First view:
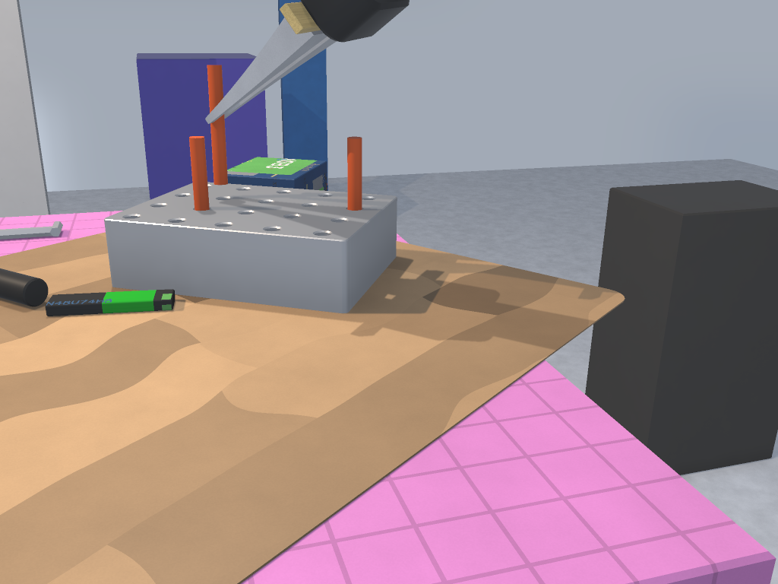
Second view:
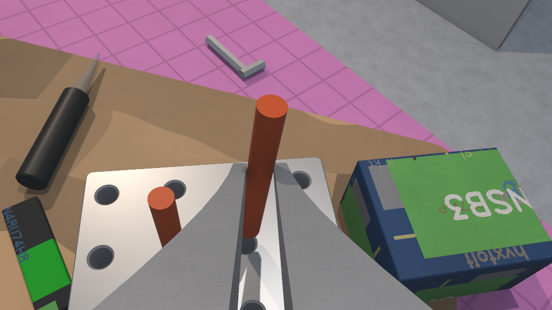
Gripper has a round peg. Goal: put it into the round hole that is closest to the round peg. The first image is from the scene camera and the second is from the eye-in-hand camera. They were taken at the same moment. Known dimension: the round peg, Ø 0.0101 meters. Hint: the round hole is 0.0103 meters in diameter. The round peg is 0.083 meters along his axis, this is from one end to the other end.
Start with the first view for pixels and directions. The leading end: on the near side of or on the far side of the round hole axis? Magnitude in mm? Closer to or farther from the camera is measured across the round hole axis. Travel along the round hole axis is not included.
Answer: far side, 2.8 mm
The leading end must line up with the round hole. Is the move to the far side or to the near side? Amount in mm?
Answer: near side, 2.8 mm
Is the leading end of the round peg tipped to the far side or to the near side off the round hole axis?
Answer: near side
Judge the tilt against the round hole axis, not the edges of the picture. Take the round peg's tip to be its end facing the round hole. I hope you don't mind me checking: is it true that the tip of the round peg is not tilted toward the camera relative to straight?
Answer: No
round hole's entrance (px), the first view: x=224, y=198
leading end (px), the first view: x=221, y=183
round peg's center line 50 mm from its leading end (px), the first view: x=217, y=114
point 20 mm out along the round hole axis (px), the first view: x=222, y=171
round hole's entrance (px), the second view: x=245, y=243
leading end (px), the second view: x=249, y=228
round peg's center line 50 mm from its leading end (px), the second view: x=260, y=167
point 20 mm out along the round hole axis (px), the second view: x=246, y=224
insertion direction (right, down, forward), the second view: [-0.08, 0.59, 0.81]
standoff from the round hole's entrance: 10.1 mm
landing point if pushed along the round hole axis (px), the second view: x=248, y=237
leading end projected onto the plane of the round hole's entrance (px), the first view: x=221, y=197
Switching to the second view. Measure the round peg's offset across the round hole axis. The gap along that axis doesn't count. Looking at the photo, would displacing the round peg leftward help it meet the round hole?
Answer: Yes
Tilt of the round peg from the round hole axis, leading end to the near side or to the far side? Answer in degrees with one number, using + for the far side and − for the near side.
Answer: -1
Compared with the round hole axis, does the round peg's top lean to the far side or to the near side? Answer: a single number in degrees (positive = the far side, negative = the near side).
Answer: 1
